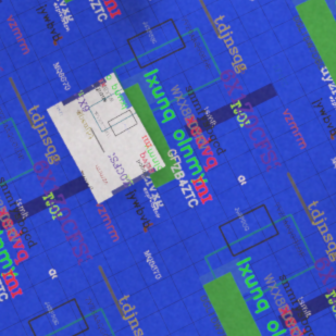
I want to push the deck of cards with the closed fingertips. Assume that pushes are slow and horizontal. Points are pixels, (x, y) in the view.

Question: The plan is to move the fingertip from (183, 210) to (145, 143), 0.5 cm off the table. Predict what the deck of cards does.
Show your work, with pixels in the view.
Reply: In the view, it goes mostly up.
The center of mass is at (107, 138).
The push's line passes right of the center of mass.
Pushing up, right of the center of mass, turns it counterclockwise.
Answer: It slides, and turns counterclockwise by about 25° (seen from above).
